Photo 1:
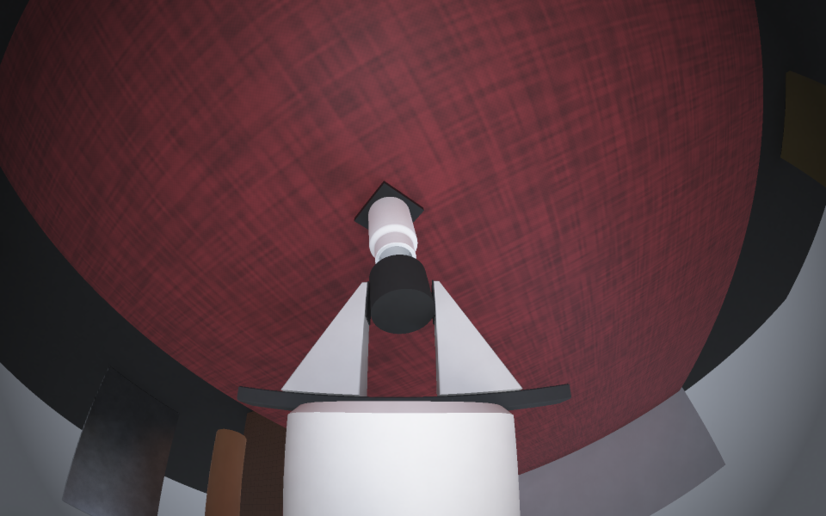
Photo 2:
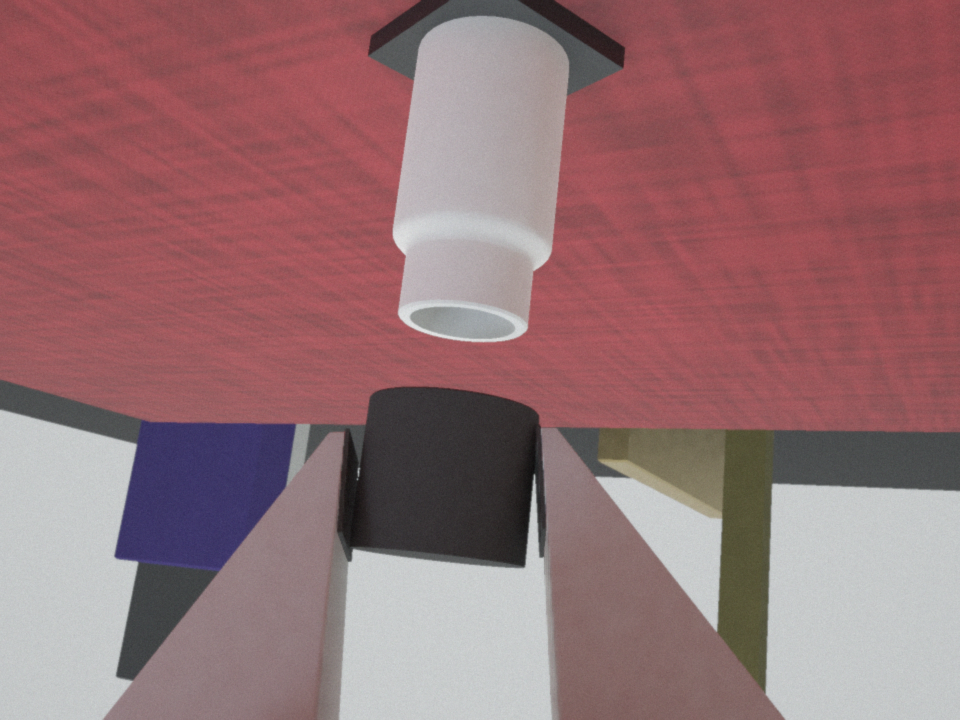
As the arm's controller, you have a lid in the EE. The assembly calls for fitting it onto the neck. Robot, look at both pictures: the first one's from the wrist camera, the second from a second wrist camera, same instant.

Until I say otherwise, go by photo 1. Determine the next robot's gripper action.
It's lined up and straight, so guide it straight on.
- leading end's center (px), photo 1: (397, 277)
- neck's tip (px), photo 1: (395, 260)
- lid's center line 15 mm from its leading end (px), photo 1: (401, 301)
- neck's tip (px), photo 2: (462, 323)
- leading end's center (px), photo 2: (454, 407)
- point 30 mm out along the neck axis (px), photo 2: (438, 525)
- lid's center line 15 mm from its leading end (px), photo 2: (442, 509)
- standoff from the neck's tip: 12.8 mm
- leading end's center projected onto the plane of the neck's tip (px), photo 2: (464, 323)
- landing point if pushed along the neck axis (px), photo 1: (395, 260)
